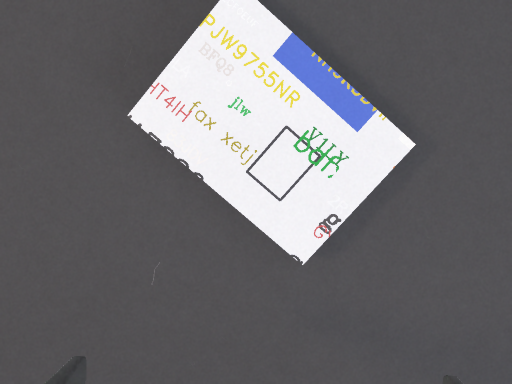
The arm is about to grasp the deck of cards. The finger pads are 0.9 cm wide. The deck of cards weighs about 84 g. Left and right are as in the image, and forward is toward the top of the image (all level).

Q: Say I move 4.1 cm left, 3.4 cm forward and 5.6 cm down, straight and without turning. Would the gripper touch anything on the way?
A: No
